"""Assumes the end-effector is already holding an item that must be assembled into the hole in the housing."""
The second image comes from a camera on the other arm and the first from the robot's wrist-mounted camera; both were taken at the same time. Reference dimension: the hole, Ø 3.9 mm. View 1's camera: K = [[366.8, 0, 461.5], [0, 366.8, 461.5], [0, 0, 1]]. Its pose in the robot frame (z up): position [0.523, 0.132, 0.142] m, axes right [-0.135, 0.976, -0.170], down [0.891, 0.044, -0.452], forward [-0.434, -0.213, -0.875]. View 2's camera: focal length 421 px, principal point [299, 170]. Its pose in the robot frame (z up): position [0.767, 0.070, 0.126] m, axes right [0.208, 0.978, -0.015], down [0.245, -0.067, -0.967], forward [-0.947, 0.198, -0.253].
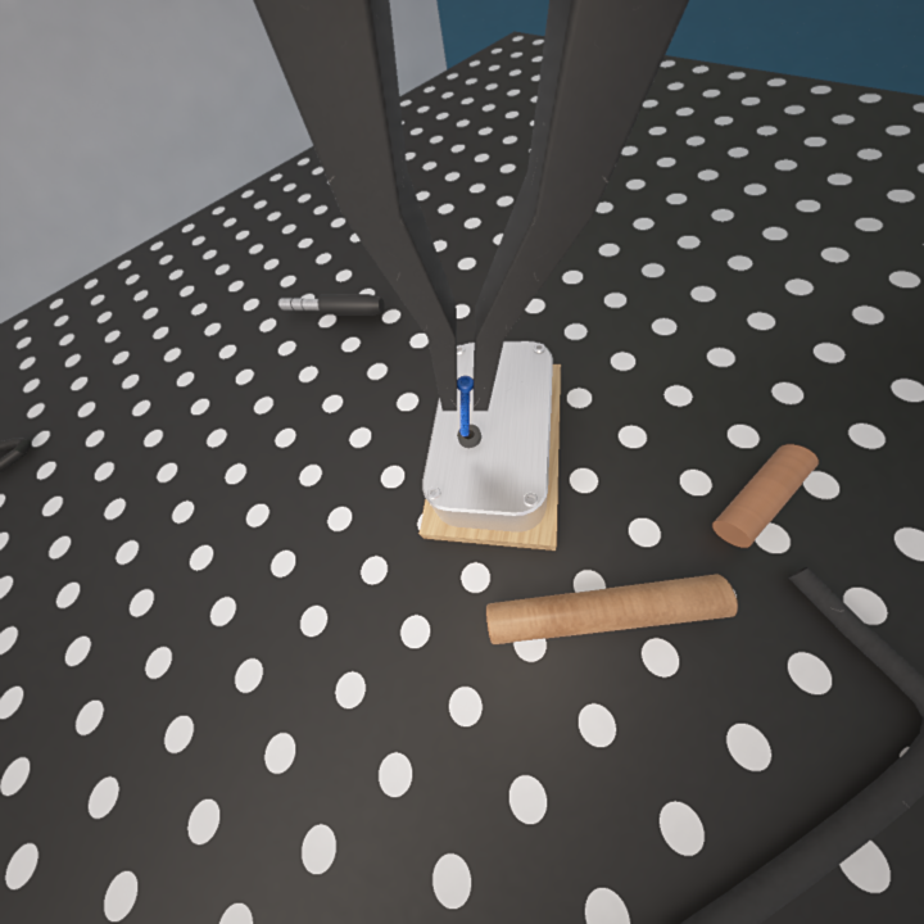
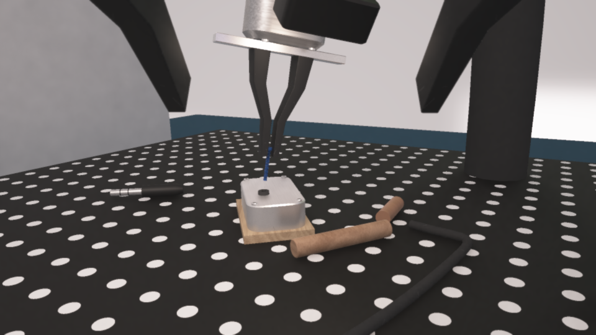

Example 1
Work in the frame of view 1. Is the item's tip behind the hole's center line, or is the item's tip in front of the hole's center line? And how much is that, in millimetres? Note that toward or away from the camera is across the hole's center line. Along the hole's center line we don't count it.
In front, 5.3 mm
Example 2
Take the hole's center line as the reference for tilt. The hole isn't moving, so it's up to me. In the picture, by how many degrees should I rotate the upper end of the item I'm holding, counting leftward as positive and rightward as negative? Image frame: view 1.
10°
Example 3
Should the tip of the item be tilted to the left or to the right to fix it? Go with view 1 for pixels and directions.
The tip should be tilted to the right.
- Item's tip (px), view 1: [464, 432]
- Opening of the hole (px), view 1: [468, 434]
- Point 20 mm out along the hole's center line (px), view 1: [459, 401]
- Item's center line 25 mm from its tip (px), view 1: [465, 383]
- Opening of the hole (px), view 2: [263, 190]
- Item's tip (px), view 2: [265, 180]
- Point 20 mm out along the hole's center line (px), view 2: [262, 165]
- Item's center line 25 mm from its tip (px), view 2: [269, 148]
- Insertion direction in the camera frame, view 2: [0.01, 0.97, 0.25]
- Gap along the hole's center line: 9.8 mm
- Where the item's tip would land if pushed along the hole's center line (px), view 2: [265, 192]
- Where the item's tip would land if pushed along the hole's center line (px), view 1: [469, 447]
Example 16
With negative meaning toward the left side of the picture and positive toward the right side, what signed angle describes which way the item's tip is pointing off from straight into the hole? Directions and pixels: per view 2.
-9°
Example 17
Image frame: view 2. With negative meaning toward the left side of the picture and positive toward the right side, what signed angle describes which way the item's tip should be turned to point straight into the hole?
+9°
